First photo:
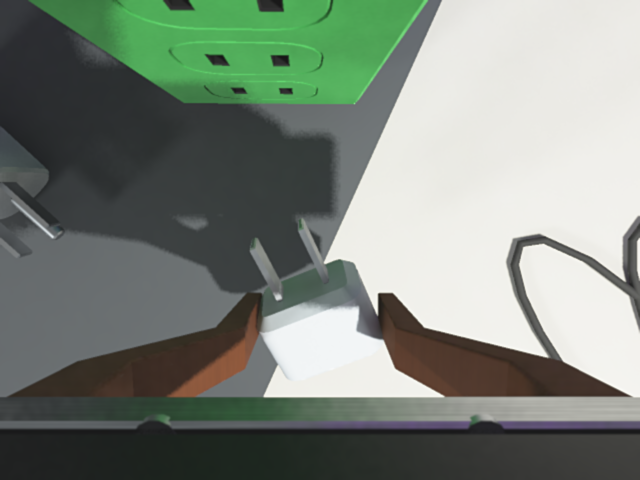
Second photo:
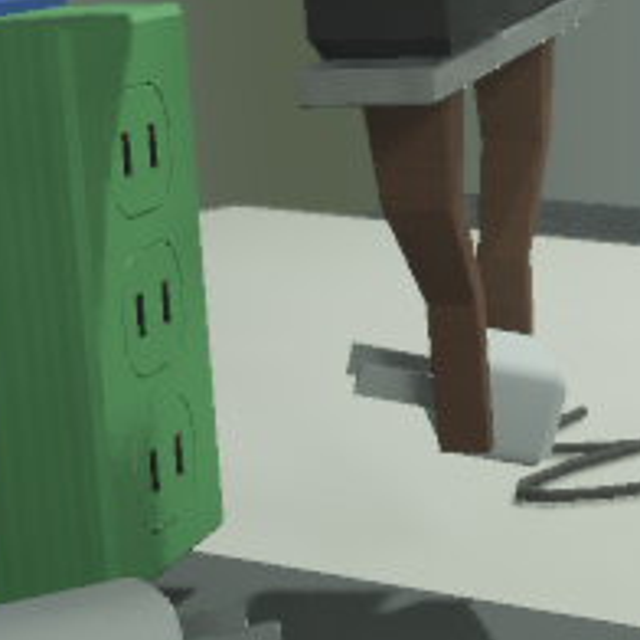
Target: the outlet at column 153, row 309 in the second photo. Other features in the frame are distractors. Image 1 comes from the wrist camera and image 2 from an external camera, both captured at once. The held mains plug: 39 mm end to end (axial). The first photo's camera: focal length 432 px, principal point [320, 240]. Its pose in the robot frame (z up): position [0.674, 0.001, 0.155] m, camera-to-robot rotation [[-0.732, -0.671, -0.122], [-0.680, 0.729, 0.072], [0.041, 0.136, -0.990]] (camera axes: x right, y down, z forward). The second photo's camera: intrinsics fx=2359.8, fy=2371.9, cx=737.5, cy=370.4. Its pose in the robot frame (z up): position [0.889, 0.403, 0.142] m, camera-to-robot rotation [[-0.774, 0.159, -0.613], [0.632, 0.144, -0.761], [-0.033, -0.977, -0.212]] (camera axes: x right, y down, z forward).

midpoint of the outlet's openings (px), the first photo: [249, 60]
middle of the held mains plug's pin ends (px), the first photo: [276, 233]
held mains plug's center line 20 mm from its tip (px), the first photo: [308, 296]
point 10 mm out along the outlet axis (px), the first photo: [250, 111]
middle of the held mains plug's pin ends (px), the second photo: [352, 367]
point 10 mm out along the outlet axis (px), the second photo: [204, 308]
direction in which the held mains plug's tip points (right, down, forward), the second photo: [-0.93, -0.18, -0.32]
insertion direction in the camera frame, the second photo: [-0.99, 0.00, 0.14]
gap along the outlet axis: 36.9 mm
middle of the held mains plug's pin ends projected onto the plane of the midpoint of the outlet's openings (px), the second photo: [167, 368]
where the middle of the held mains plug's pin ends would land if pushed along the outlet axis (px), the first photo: [274, 75]
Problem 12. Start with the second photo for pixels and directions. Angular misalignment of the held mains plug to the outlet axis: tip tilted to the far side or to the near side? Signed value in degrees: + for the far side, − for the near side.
-27
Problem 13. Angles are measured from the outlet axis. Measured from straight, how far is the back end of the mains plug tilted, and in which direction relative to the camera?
27°, away from the camera
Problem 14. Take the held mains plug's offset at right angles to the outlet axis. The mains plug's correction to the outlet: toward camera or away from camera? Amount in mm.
Toward camera, 6.6 mm.
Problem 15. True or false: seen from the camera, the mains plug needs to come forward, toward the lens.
True
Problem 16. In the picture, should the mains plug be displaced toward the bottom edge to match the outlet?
No
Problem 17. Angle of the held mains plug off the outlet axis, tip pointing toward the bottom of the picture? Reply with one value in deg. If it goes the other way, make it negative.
-11
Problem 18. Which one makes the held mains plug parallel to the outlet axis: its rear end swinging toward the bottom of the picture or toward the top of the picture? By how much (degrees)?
11 deg up
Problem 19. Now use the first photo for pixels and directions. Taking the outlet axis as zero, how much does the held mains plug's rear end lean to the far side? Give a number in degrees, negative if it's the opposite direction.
15
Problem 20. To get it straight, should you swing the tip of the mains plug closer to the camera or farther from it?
farther
